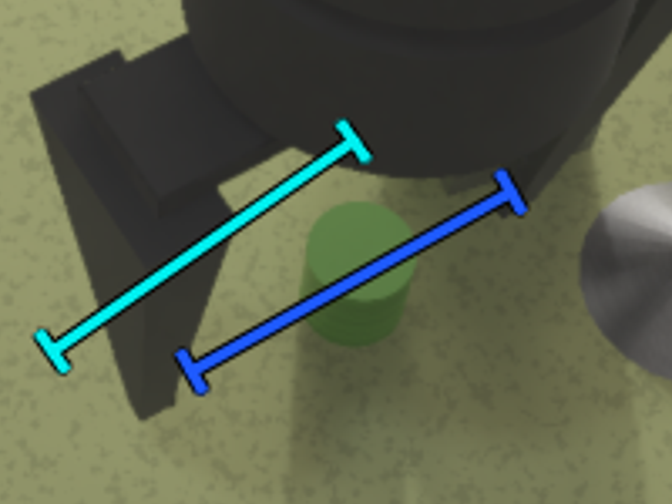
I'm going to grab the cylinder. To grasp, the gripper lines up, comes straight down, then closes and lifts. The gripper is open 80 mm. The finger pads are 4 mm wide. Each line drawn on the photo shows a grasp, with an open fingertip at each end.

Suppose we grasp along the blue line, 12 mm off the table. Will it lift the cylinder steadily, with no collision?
Yes
